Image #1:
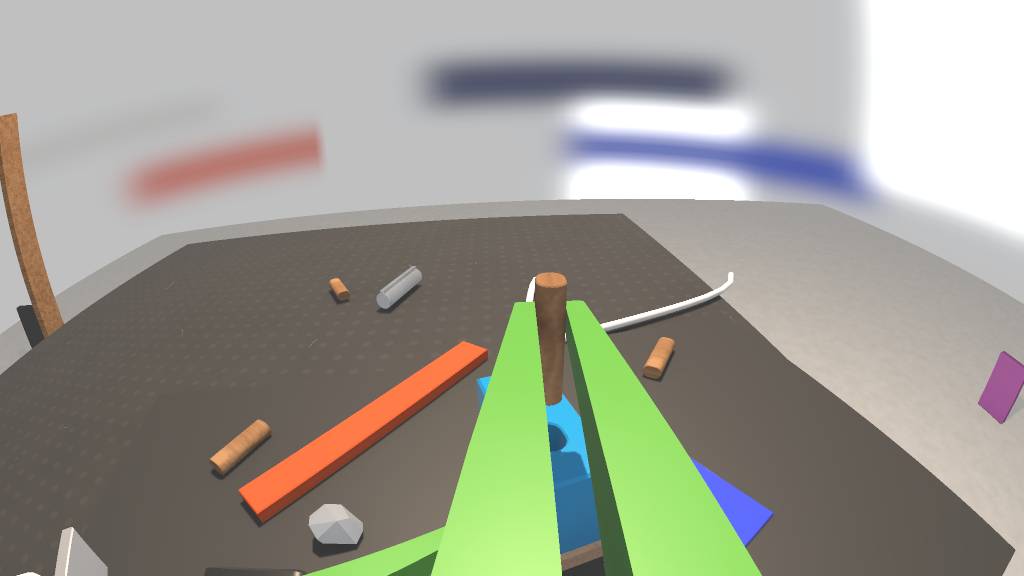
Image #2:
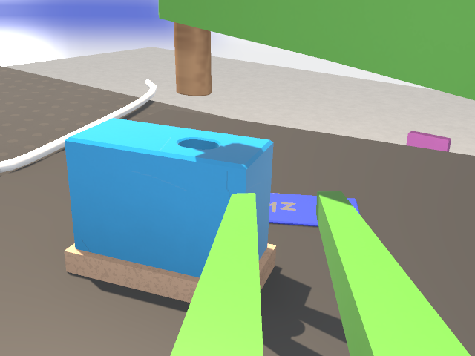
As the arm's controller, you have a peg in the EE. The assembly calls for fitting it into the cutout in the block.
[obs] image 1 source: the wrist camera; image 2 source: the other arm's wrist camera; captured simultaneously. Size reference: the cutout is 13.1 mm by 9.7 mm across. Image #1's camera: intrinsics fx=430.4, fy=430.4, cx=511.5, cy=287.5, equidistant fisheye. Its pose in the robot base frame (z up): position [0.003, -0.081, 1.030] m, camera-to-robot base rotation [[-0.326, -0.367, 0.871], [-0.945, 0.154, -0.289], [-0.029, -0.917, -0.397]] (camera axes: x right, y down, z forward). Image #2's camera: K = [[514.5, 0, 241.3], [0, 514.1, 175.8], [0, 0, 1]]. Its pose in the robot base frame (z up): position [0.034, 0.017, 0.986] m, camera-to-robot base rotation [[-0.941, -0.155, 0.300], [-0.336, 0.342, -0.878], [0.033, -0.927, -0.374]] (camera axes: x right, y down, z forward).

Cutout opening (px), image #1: [549, 436]
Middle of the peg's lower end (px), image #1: [547, 395]
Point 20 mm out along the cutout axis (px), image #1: [550, 386]
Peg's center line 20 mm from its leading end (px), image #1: [549, 335]
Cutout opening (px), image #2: [198, 143]
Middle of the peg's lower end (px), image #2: [193, 93]
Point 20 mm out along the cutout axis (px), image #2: [198, 79]
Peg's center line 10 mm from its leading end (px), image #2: [192, 59]
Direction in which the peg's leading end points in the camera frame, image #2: [0.00, 0.94, 0.33]
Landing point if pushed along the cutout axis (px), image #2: [194, 142]
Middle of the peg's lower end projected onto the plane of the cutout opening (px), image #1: [547, 433]

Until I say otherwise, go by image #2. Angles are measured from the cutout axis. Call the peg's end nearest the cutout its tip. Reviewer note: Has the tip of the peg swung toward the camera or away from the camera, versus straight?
The tip has swung 3° toward the camera.

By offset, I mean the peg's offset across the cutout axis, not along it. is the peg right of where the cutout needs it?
no

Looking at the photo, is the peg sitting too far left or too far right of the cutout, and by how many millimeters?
Too far left, 1.5 mm

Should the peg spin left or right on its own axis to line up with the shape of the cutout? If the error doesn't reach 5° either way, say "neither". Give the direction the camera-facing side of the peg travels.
Right

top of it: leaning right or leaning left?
left
